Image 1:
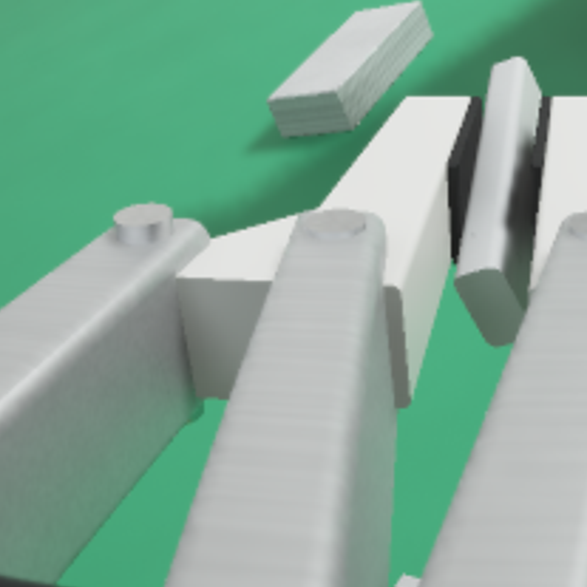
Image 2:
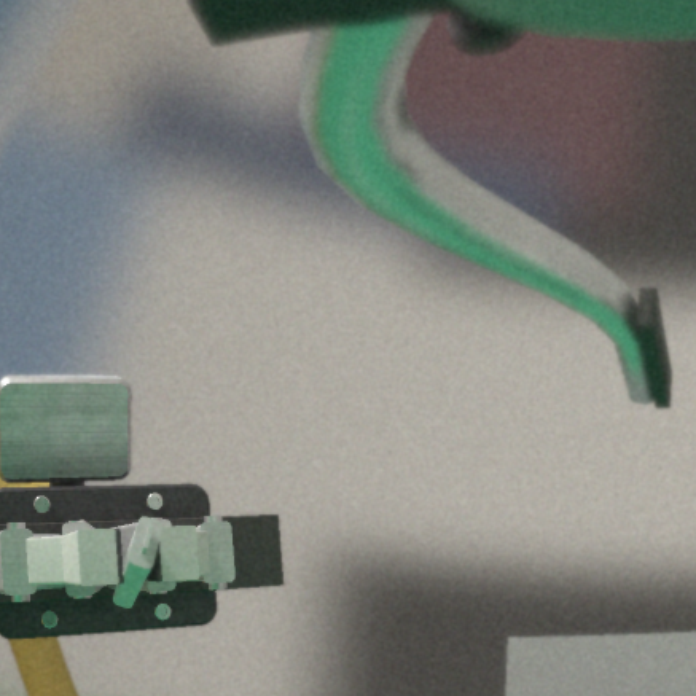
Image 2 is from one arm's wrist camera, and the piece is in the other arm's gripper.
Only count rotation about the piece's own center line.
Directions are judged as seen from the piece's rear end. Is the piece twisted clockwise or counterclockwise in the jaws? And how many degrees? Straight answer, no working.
21 degrees counterclockwise
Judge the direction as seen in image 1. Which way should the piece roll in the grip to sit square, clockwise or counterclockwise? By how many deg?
21 degrees clockwise
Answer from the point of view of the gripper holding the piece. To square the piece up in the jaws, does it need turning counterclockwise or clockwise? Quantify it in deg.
21 degrees clockwise
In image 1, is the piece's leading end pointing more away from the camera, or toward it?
Away
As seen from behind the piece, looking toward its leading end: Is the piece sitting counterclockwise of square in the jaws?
Yes
